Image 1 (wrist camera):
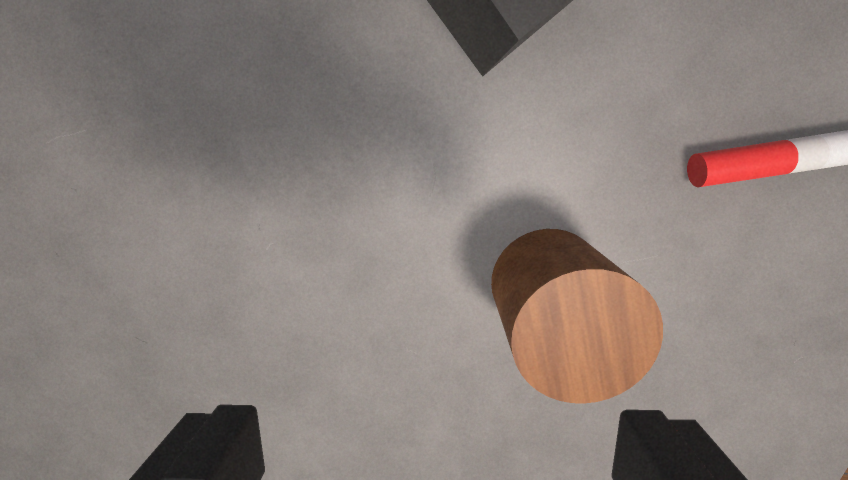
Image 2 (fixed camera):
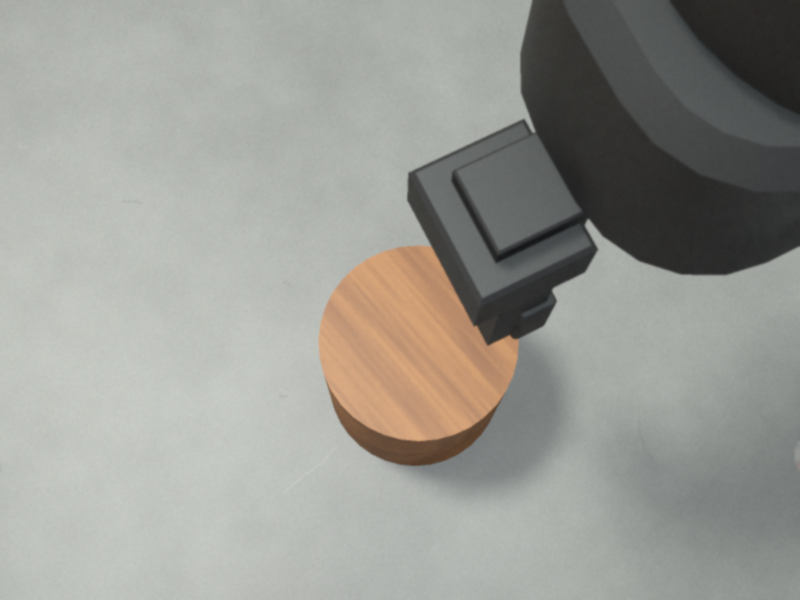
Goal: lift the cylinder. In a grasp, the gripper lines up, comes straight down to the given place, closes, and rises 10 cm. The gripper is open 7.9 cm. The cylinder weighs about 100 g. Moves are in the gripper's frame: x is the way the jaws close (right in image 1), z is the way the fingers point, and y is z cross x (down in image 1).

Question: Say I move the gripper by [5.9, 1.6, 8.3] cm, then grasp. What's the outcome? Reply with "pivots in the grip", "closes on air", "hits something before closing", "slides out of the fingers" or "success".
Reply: success
